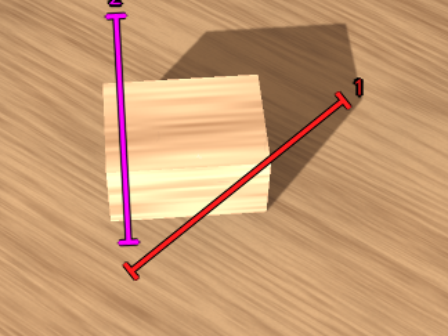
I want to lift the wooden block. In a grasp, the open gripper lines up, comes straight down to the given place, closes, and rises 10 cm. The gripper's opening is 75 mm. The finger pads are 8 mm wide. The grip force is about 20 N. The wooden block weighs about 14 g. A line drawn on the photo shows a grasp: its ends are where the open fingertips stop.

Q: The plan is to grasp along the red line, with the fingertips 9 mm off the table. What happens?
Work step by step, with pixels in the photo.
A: Open fingertips: (130, 271) and (343, 100)
Way in: clear.
The fingers overlap it by 13 mm from their tips.
They meet a corner or a slope.
That's too steep for friction to hold.
Answer: It slips out as the fingers close.
